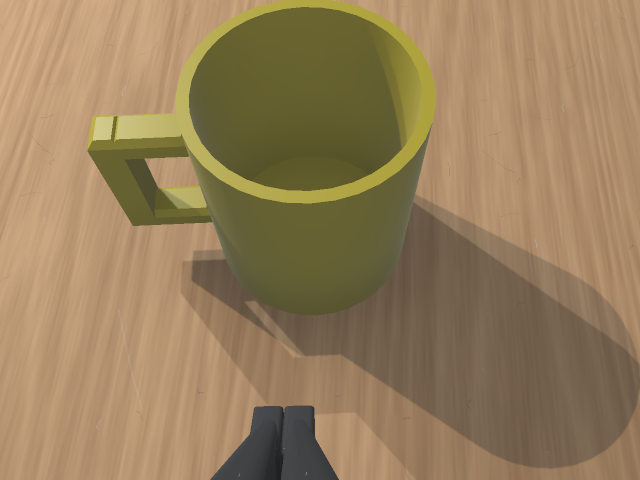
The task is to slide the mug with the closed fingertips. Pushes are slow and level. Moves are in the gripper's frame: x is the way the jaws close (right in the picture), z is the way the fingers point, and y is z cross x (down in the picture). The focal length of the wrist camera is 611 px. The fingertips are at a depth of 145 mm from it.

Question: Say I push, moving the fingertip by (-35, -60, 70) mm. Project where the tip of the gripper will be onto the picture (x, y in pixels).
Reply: (174, 117)

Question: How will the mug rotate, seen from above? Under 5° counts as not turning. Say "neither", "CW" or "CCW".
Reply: CW

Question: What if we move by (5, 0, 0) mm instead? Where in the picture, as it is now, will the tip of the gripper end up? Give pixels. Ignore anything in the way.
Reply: (305, 425)

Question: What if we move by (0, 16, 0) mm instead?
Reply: (288, 476)

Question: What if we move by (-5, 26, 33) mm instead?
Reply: (278, 423)

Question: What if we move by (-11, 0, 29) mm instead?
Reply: (252, 358)

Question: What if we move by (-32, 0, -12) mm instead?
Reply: (137, 464)
